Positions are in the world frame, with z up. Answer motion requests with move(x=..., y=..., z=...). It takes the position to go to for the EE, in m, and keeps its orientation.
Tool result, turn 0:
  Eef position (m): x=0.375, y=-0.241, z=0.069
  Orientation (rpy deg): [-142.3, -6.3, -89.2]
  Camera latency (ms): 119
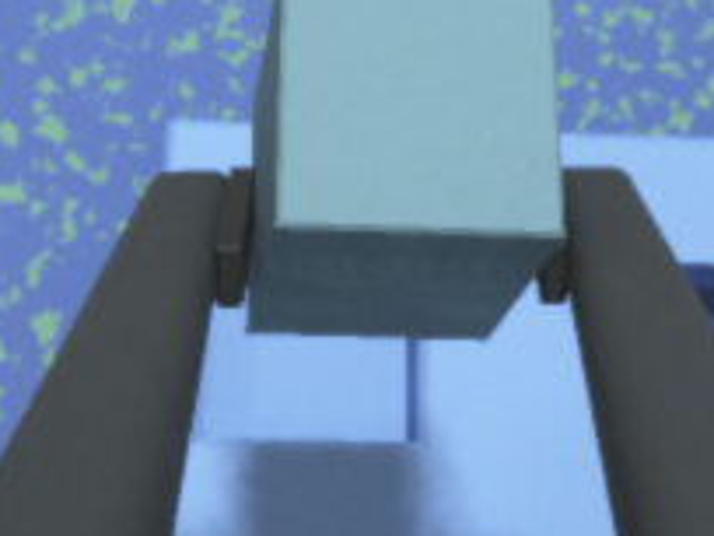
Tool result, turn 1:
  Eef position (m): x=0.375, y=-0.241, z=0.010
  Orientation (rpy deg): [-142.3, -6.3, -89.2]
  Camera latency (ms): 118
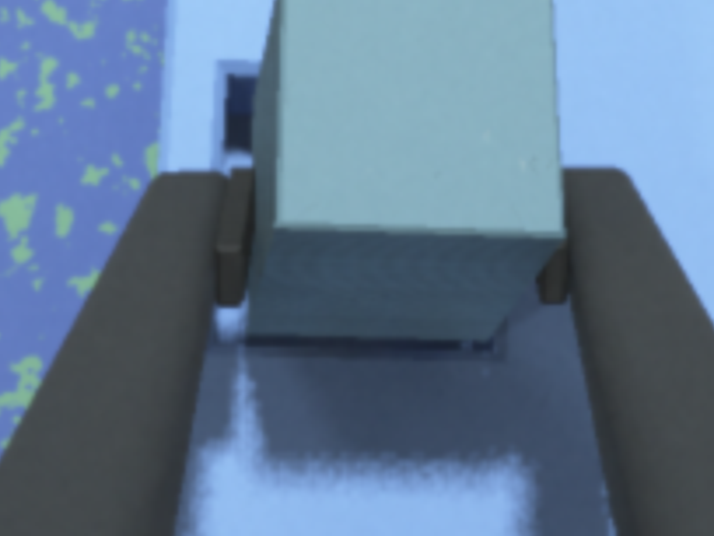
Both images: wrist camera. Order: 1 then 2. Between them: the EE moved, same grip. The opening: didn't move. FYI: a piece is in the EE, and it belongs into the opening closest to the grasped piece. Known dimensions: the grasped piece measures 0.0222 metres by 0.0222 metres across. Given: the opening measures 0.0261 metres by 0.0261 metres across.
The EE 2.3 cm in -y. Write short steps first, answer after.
Now at x=0.375, y=-0.241, z=0.010
Move by x=0.000, y=-0.023, z=0.000
x: 0.375 + 0.000 = 0.375
y: -0.241 - 0.023 = -0.264
z: 0.010 + 0.000 = 0.010
Answer: move(x=0.375, y=-0.264, z=0.010)
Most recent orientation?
[-142.3, -6.3, -89.2]
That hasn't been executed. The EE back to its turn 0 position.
move(x=0.375, y=-0.241, z=0.069)
